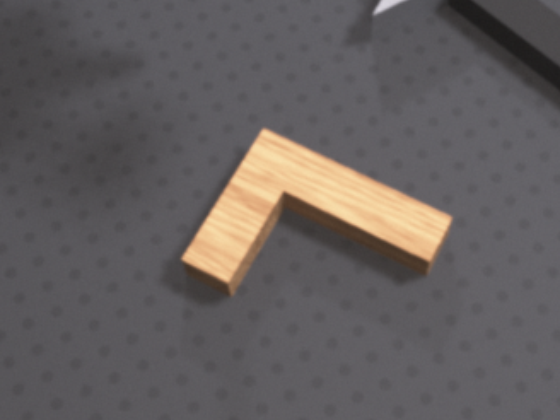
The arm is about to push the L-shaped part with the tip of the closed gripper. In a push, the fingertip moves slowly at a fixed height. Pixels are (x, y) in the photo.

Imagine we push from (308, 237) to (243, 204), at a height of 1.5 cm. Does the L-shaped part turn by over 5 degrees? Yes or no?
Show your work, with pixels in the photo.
In the photo, it goes mostly left.
The center of mass is at (307, 211).
The push's line passes below the center of mass.
Pushing left, below the center of mass, turns it clockwise.
Answer: Yes
